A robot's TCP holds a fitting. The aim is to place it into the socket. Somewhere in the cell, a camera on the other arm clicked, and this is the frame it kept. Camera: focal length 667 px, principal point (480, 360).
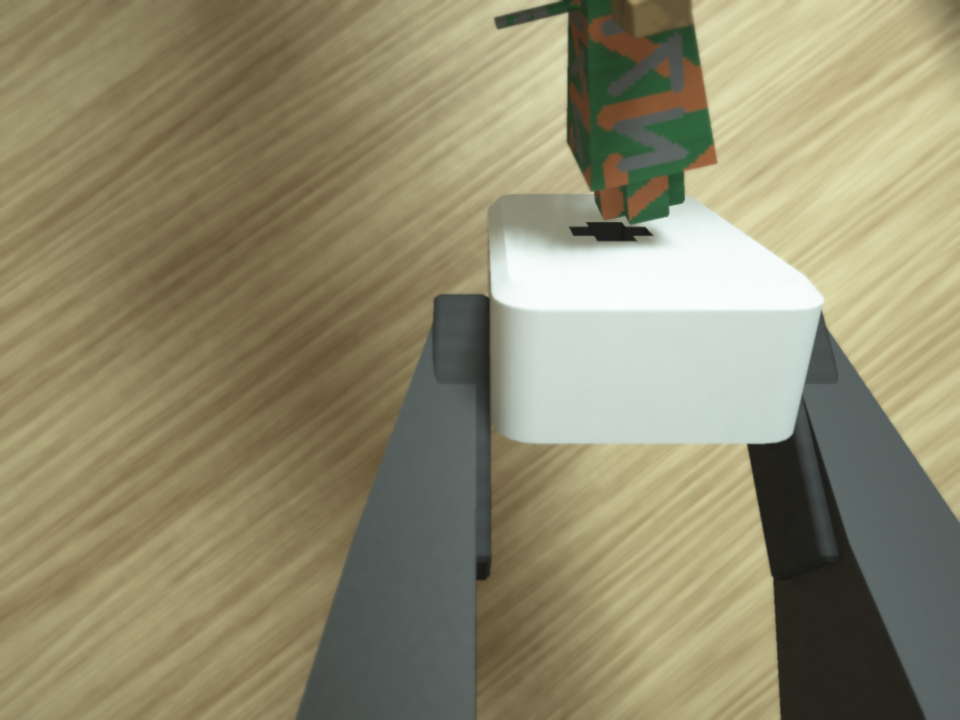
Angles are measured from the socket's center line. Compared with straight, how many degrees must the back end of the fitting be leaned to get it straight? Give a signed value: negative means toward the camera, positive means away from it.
+15°
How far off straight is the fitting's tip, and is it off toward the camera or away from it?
15°, away from the camera
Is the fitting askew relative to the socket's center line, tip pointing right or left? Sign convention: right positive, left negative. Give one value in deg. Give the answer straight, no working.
9
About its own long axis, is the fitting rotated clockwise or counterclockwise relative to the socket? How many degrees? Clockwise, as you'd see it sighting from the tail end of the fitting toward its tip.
Counterclockwise, 2 deg
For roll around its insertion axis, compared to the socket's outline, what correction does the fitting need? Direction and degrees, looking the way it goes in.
Clockwise 2°
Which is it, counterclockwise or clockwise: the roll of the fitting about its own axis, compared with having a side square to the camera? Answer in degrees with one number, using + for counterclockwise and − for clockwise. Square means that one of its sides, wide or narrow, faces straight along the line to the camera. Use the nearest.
12
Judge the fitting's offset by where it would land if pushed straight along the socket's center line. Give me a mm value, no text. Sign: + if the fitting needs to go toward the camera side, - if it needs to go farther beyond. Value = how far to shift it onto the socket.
-1.8
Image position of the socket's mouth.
(610, 231)
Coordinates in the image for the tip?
(639, 204)
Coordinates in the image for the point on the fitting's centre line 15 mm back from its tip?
(629, 68)
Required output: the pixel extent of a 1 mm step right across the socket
8.5
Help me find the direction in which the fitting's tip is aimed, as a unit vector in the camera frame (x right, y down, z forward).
[0.21, 0.77, 0.60]
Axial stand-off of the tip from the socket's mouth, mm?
3.7 mm
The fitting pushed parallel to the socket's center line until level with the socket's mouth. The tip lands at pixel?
(635, 236)
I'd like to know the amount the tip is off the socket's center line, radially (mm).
3.5 mm
